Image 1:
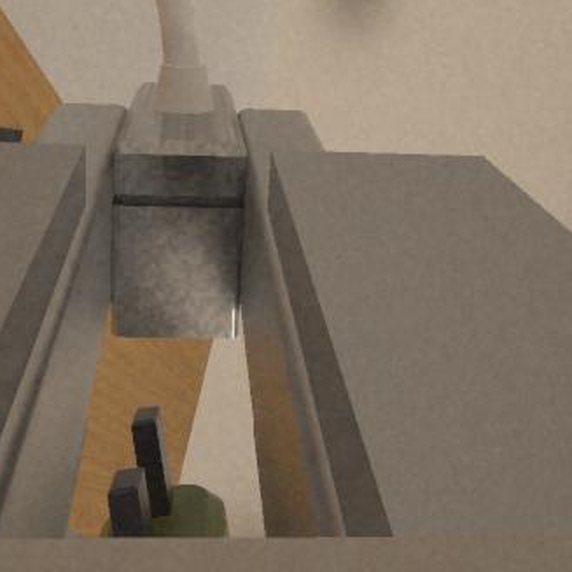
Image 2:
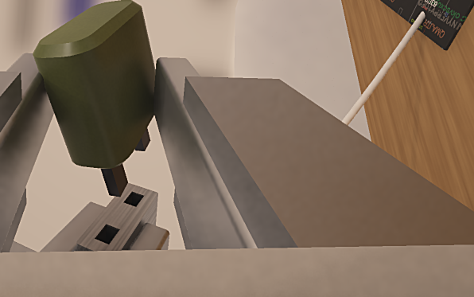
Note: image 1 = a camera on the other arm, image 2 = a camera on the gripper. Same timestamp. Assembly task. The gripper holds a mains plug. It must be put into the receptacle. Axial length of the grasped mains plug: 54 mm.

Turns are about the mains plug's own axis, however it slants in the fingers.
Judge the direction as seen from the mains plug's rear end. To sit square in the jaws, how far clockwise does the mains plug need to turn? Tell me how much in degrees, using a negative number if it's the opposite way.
-26
